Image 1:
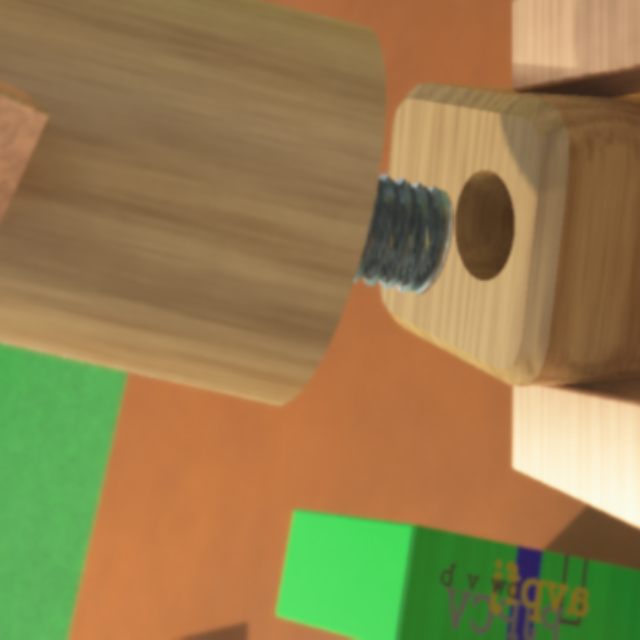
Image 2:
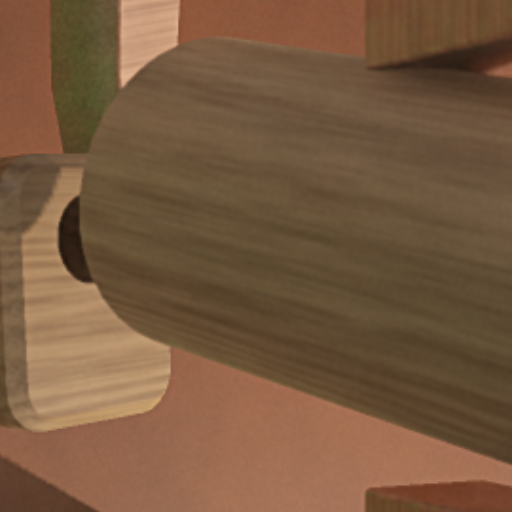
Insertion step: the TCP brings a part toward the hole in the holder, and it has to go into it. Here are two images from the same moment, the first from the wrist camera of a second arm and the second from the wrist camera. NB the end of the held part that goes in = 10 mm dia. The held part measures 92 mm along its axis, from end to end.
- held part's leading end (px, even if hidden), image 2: (148, 179)
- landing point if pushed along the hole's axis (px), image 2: (91, 183)
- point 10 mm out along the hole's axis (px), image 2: (152, 236)
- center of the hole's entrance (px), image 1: (483, 225)
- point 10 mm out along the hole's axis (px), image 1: (392, 225)
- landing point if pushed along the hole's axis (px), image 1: (520, 242)
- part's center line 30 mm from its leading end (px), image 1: (99, 164)
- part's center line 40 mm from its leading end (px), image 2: (408, 243)
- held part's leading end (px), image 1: (432, 242)
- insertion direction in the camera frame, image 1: [0.92, -0.01, 0.40]
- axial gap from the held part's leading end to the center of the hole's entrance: 9.3 mm
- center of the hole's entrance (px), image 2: (90, 238)
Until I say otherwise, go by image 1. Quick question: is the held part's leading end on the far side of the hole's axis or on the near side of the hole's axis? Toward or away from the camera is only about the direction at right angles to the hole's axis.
near side
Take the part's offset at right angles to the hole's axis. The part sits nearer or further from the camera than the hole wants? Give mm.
Nearer, 6.2 mm.
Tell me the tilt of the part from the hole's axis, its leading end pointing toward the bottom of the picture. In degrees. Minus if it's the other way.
13
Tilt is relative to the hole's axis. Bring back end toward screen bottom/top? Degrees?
Toward screen bottom, 13°
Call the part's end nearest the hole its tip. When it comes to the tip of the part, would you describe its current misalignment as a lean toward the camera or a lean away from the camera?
Toward
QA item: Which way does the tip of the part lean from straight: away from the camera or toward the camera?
The tip leans 9° toward the camera.
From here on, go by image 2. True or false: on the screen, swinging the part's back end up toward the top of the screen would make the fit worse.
False
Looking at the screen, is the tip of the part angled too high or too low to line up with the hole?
Too high
